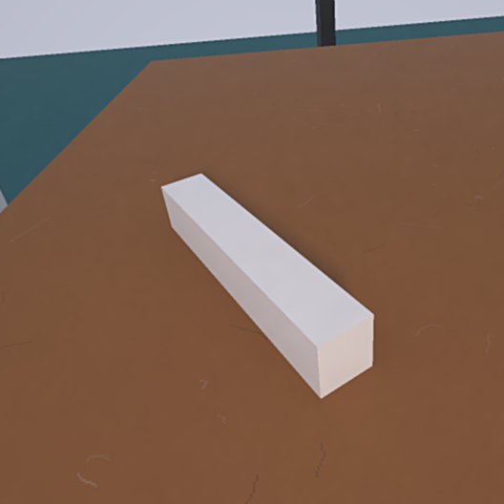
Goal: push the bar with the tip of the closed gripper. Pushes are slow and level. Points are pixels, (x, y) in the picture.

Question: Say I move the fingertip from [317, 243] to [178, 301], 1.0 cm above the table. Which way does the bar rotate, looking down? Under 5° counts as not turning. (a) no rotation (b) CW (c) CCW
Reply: b
